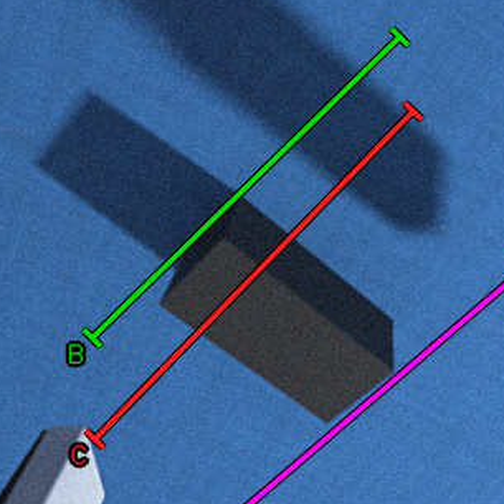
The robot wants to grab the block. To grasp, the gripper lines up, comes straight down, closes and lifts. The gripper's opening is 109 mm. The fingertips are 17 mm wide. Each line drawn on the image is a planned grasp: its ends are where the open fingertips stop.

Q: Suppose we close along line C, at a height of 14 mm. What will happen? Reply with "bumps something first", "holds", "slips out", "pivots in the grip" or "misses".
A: holds
